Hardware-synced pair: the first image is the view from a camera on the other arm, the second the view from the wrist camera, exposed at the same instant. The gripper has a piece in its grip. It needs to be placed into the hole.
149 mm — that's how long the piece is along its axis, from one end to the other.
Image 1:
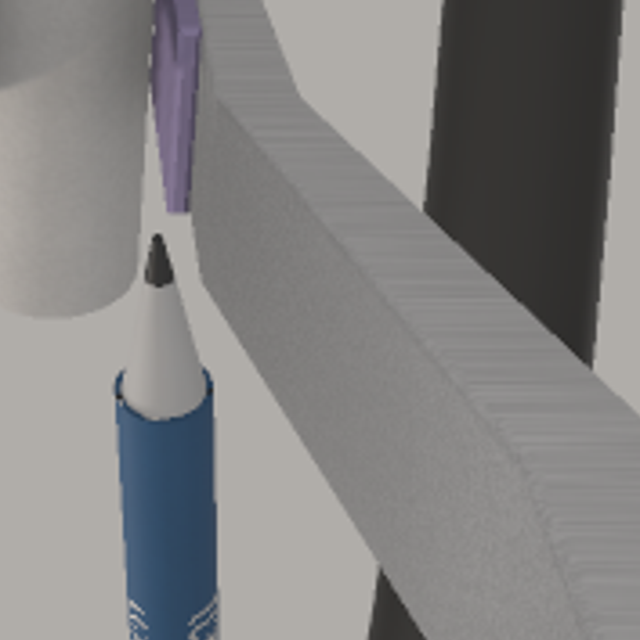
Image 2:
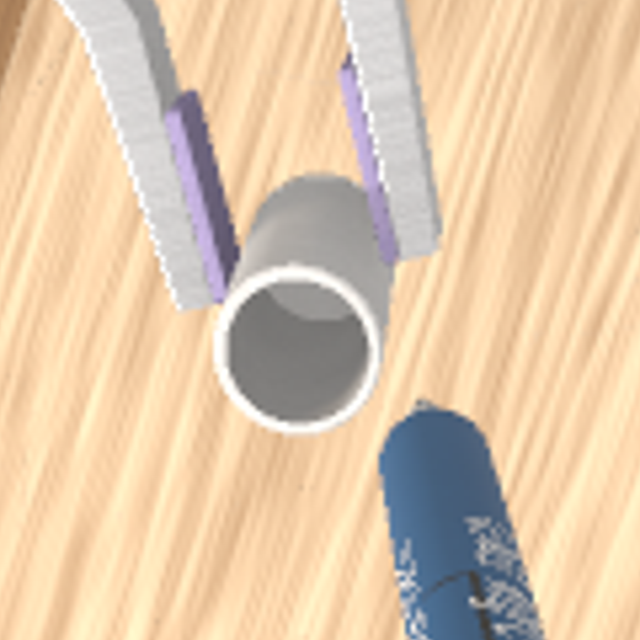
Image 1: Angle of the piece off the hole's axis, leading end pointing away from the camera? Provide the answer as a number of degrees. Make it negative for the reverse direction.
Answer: -1
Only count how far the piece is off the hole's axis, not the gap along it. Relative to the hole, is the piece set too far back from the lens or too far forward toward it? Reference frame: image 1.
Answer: Too far back from the lens, 8 mm.
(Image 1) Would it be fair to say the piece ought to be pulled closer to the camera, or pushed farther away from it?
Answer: pulled
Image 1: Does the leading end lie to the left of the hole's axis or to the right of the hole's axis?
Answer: Right
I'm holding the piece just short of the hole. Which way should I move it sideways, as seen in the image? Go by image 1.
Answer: Left.
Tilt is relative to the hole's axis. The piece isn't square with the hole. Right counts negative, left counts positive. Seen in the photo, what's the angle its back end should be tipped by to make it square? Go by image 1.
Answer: 5°
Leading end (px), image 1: x=157, y=237
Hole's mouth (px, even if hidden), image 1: x=49, y=262
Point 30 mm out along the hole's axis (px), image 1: x=43, y=480
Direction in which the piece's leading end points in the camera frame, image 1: [-0.08, -0.83, -0.55]
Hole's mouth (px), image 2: x=297, y=352
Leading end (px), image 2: x=421, y=402
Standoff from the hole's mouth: 2 mm
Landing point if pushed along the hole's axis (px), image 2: x=421, y=395
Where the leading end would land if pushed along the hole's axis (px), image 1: x=158, y=219
